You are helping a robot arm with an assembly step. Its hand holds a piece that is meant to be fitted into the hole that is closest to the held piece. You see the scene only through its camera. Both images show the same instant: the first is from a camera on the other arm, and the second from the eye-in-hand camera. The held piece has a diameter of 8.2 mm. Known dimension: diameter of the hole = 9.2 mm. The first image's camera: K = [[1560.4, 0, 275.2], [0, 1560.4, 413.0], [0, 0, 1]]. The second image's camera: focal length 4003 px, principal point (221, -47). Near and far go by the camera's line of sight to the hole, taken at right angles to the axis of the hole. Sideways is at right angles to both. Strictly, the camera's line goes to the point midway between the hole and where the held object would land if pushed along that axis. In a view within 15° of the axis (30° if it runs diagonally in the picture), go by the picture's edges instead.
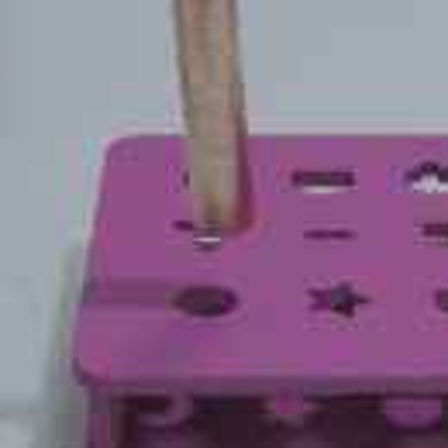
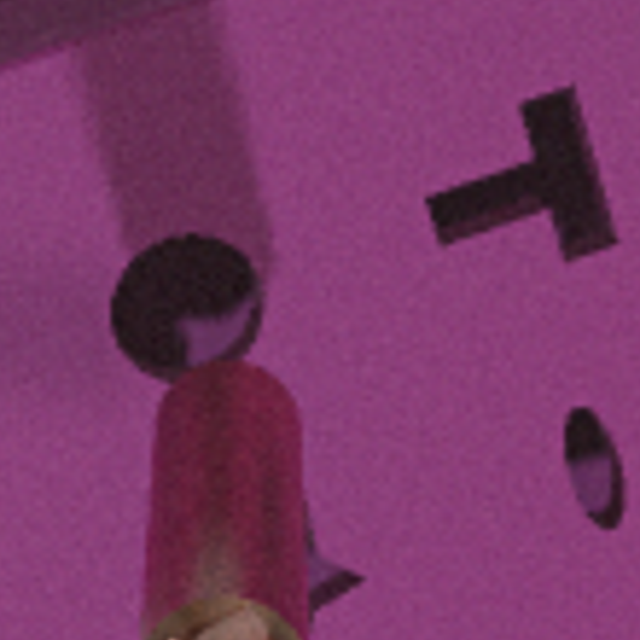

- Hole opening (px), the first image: (206, 300)
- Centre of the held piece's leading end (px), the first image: (225, 224)
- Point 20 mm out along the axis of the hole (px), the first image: (204, 168)
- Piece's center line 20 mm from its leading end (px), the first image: (213, 97)
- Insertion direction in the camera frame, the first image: [-0.01, 0.84, 0.54]
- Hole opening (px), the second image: (187, 309)
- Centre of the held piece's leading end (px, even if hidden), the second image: (227, 425)
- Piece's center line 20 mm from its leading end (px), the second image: (225, 554)
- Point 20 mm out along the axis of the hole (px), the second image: (257, 422)
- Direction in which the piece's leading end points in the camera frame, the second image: [0.01, -0.21, 0.98]
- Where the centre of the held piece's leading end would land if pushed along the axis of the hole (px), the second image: (186, 356)
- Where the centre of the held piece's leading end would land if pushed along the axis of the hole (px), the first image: (226, 303)
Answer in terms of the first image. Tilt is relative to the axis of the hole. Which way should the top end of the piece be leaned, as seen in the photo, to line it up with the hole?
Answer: Right
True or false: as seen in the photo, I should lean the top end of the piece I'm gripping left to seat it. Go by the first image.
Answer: False
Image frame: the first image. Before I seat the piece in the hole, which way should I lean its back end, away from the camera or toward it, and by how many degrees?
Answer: Away from the camera, by 11 degrees.
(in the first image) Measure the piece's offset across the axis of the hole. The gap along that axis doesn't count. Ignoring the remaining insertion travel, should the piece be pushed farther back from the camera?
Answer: Yes.
